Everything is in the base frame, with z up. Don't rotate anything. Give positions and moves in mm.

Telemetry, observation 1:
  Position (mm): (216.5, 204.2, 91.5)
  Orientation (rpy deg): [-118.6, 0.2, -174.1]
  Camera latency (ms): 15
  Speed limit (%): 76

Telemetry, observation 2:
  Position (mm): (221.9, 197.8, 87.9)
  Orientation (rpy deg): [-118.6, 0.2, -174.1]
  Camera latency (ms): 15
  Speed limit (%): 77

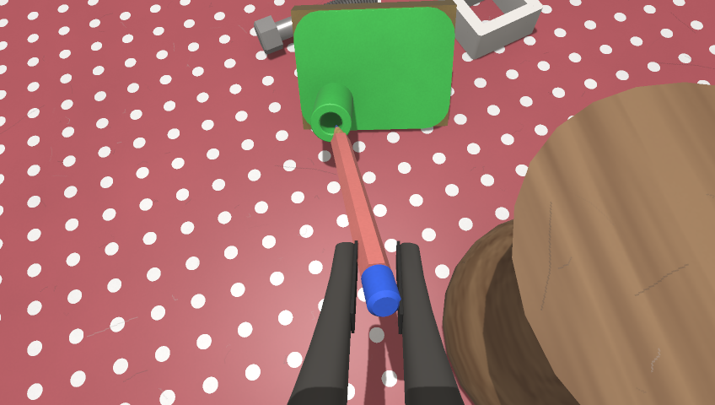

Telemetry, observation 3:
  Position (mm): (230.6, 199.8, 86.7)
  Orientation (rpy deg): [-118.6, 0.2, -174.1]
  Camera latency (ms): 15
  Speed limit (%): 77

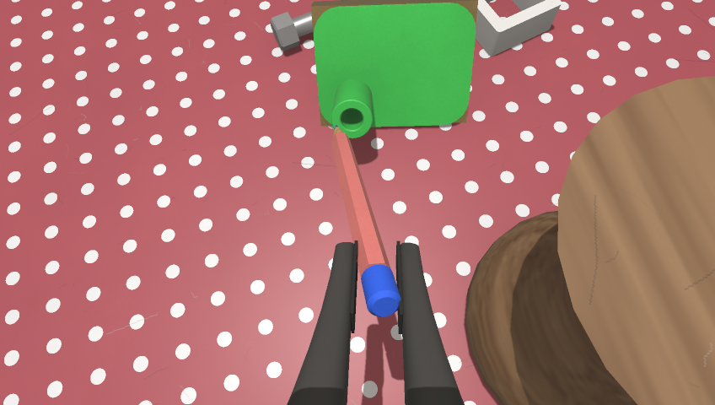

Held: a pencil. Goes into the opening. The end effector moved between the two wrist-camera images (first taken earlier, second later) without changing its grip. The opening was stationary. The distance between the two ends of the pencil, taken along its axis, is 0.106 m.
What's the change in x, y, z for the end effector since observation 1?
(14.1, -4.4, -4.8)

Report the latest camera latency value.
15 ms
